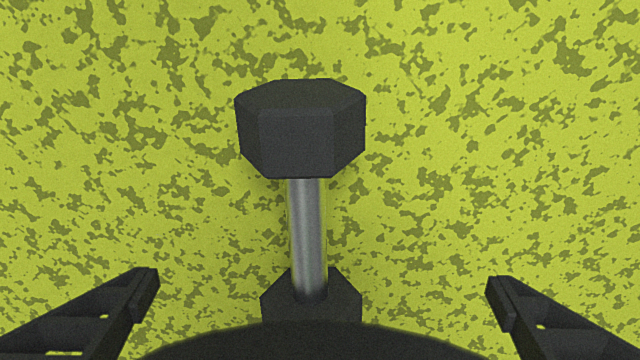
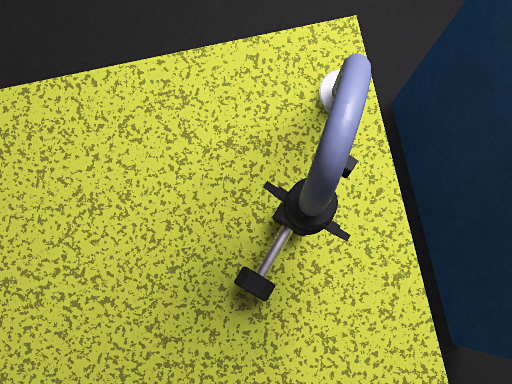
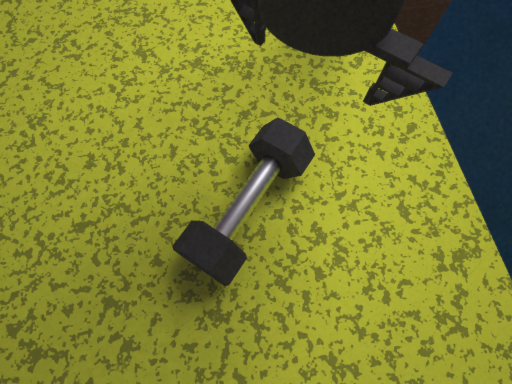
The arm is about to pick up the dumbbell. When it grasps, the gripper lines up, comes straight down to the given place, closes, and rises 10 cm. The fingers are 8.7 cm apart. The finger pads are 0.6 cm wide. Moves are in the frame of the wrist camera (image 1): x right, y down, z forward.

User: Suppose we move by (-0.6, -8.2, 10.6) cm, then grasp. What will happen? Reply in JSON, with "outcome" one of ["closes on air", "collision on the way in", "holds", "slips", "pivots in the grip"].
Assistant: {"outcome": "closes on air"}

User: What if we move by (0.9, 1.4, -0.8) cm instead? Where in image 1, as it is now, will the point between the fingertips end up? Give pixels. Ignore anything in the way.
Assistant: (359, 345)

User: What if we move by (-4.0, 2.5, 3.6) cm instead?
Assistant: (206, 328)

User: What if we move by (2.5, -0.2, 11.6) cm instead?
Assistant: (367, 226)

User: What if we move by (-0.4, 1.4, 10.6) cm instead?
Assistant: (313, 258)
